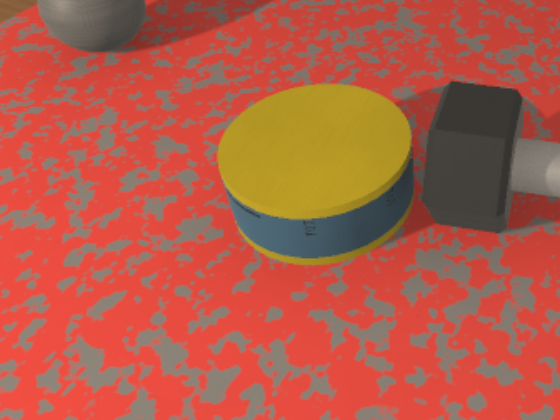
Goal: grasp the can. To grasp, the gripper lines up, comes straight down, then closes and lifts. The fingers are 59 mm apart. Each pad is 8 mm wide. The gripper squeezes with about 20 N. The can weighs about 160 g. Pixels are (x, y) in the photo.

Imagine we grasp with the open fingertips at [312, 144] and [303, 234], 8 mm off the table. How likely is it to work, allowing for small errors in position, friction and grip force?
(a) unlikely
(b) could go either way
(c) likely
a
